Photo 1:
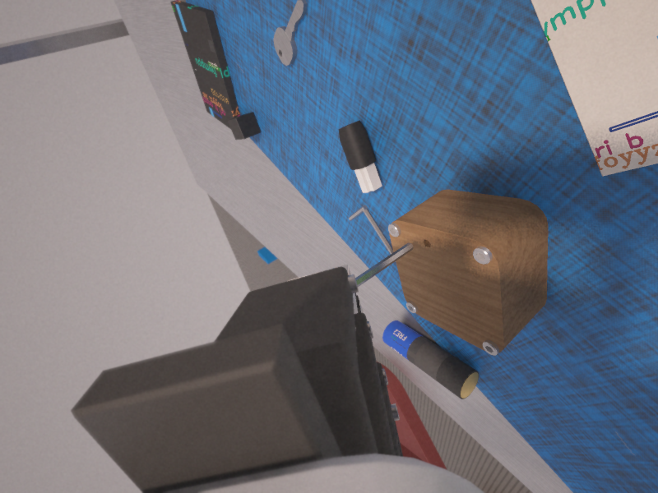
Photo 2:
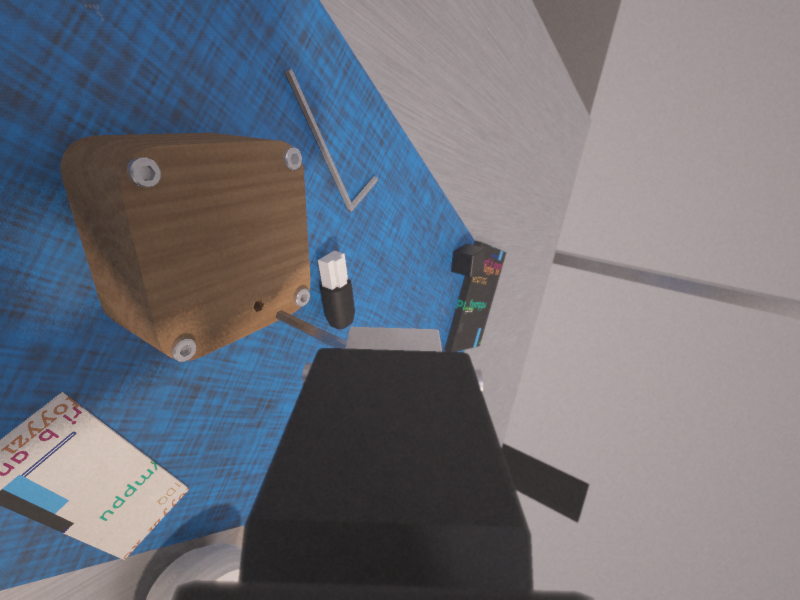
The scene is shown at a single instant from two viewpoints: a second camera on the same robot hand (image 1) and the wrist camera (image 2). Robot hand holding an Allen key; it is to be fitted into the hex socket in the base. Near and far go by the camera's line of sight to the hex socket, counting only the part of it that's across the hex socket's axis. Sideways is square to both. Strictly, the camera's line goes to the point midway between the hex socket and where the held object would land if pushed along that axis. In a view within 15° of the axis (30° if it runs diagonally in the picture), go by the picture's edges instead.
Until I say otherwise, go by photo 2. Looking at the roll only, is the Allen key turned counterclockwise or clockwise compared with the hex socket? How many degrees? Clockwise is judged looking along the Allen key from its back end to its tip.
Hard to tell from this view: probably between 8° clockwise and 21° counterclockwise. I'd look again from closer, or from another side.

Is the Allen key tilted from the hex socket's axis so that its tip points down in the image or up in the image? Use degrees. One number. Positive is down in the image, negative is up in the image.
-2

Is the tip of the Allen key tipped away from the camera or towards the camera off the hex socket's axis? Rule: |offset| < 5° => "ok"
ok

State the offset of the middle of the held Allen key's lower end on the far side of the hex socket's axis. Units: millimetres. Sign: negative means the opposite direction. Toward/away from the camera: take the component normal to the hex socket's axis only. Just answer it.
+3

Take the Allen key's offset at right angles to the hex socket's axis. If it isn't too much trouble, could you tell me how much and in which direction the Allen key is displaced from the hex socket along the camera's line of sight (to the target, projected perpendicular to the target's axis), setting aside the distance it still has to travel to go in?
3 mm away from the camera

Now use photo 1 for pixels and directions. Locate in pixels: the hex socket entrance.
x=426, y=243

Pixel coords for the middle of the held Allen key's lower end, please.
x=410, y=245

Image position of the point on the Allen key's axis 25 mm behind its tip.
x=367, y=275

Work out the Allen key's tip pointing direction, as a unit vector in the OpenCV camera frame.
[0.79, -0.46, 0.42]

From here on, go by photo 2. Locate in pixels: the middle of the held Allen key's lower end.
x=279, y=314

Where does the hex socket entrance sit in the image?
x=259, y=306

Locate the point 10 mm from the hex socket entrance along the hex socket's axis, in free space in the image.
x=279, y=315

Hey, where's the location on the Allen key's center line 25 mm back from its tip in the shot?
x=336, y=342

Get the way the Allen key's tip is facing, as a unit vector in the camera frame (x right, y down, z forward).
[-0.82, -0.31, 0.49]

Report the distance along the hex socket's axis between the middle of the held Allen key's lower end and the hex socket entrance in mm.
7 mm

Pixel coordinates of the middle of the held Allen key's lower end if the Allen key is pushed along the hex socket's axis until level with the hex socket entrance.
x=265, y=308

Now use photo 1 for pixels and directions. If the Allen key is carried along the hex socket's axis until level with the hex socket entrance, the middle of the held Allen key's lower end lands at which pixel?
x=421, y=238

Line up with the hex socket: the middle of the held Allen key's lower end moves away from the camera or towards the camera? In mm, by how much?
Towards, 1 mm
